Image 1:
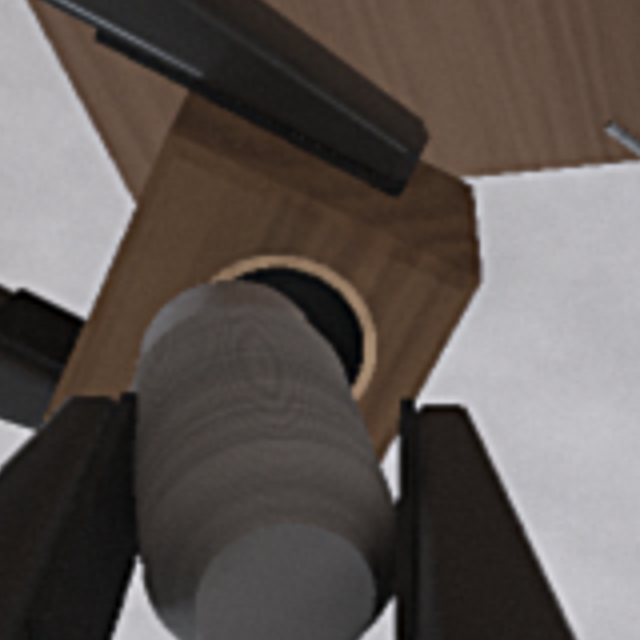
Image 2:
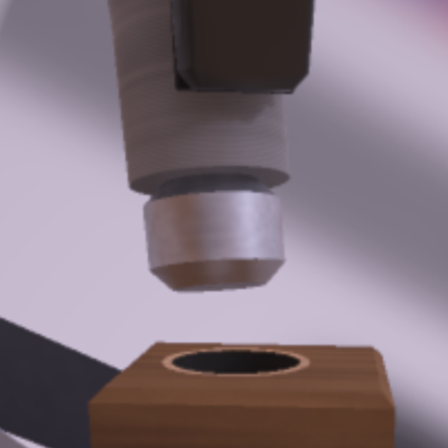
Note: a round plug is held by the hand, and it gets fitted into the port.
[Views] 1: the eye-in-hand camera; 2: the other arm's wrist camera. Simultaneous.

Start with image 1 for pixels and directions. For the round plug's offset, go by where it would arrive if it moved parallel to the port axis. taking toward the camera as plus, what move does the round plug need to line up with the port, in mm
-2.7 mm

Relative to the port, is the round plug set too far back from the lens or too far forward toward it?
Too far forward toward the lens, 2.7 mm.

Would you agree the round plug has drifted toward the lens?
Yes

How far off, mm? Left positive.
5.5 mm

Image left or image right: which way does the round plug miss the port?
Image left

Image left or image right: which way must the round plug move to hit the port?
Image right

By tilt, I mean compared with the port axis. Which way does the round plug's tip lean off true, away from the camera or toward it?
Away

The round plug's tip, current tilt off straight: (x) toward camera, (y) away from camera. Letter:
y

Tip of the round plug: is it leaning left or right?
Left.

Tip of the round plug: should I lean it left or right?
Right.

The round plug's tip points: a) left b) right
a
